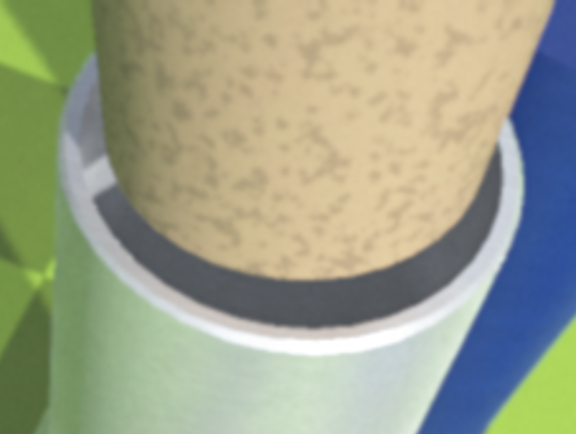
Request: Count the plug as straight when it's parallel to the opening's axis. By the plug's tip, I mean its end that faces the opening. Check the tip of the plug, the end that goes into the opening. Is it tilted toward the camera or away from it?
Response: Toward the camera
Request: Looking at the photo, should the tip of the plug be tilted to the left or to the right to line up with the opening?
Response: To the left.
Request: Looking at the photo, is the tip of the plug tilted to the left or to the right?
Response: To the right.
